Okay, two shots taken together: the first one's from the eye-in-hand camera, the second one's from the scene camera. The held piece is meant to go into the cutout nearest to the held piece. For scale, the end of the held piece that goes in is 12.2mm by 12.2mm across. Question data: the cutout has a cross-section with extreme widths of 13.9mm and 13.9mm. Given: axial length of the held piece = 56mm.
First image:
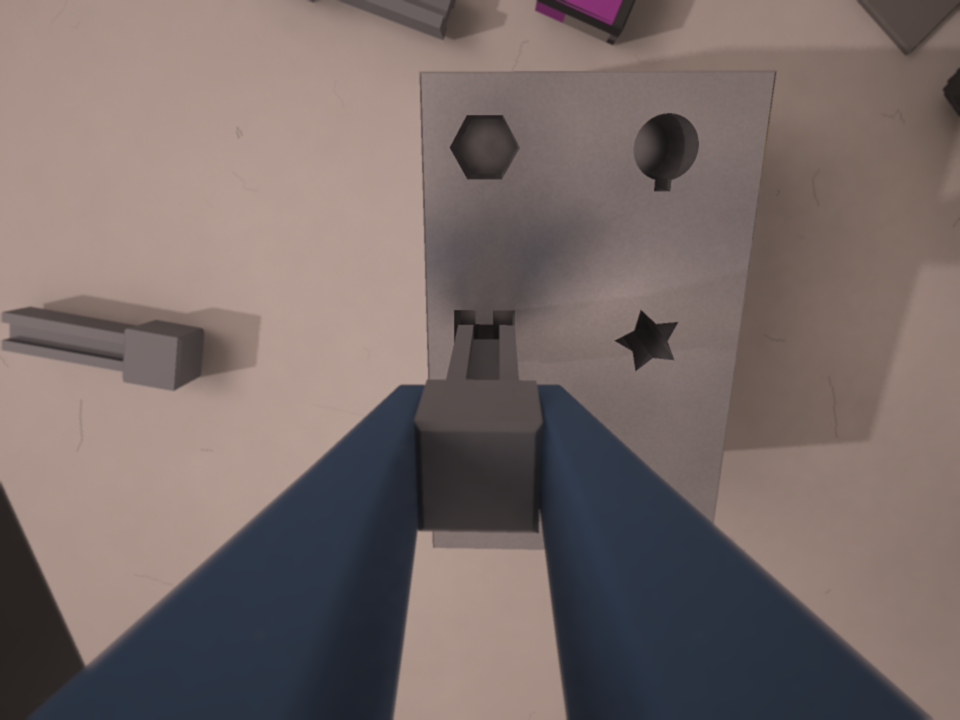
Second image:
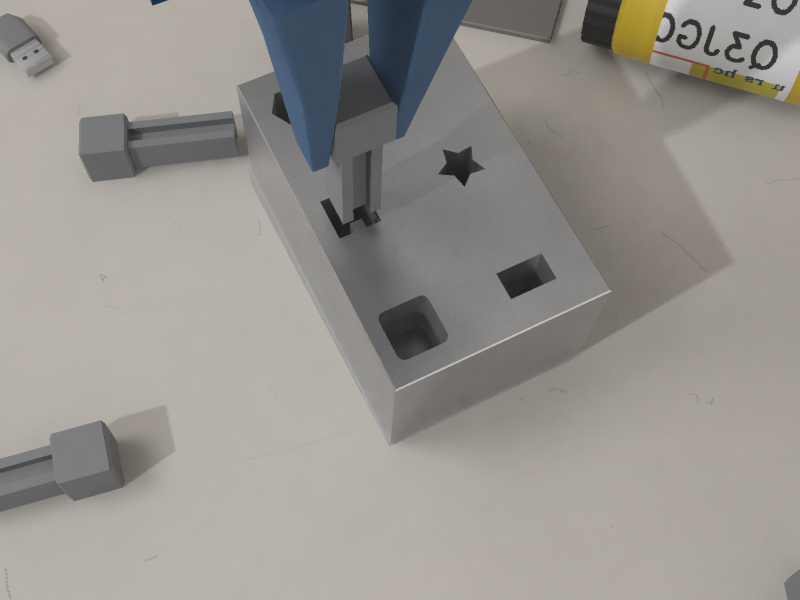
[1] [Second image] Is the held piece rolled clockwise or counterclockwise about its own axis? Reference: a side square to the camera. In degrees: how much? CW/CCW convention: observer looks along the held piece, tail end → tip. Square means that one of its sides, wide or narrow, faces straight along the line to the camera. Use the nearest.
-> 25 degrees counterclockwise
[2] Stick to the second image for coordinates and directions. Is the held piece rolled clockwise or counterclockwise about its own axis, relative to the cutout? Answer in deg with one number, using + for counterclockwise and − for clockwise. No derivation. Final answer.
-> 0
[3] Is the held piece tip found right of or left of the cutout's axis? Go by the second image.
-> Right
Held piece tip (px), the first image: (486, 351)
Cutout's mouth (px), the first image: (484, 339)
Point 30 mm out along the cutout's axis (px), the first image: (480, 387)
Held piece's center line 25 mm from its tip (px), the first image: (483, 394)
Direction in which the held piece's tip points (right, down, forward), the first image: [0.03, -0.32, 0.95]
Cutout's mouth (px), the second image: (350, 211)
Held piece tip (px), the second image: (353, 200)
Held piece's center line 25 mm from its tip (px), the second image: (352, 156)
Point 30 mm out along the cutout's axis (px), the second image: (349, 159)
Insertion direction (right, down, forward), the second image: [-0.03, 0.40, 0.92]
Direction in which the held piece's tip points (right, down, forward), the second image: [-0.03, 0.40, 0.92]
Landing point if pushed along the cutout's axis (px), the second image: (353, 211)
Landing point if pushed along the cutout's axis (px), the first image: (487, 341)
